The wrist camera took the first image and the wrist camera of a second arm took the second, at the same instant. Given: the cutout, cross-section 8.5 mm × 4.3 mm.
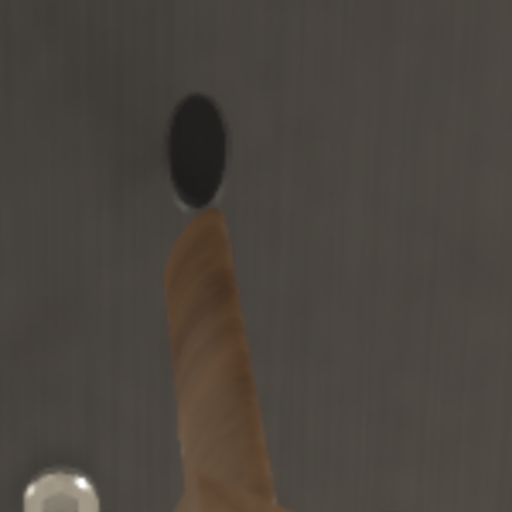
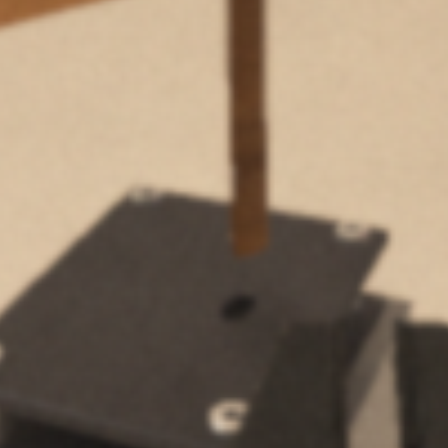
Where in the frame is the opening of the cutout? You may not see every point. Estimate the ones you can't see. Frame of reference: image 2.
(238, 305)

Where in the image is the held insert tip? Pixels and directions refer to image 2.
(251, 249)

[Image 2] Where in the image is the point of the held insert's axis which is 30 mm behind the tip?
(247, 67)

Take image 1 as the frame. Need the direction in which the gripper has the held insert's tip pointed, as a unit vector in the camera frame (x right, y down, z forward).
[-0.03, -0.43, 0.90]

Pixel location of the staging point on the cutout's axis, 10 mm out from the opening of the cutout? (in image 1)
(199, 196)

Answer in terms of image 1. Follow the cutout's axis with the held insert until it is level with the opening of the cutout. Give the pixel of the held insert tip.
(193, 219)

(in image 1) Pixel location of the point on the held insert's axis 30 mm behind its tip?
(221, 445)

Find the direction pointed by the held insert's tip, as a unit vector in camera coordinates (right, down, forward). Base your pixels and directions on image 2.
[0.00, 0.90, 0.44]

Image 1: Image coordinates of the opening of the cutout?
(197, 154)

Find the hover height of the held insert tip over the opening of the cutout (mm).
7.6 mm

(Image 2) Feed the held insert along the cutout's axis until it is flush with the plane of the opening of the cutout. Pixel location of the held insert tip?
(251, 290)

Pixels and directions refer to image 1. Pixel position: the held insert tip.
(194, 253)

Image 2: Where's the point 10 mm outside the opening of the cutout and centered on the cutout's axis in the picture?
(237, 250)

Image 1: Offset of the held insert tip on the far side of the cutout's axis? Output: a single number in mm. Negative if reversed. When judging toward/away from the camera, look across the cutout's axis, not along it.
5.0

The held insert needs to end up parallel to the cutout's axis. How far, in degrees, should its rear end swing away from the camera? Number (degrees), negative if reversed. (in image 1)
-3.0

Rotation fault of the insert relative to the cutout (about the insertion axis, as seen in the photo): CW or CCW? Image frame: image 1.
CW

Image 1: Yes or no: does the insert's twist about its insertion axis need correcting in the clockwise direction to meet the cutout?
No

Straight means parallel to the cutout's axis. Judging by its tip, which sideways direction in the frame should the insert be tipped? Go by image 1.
Right
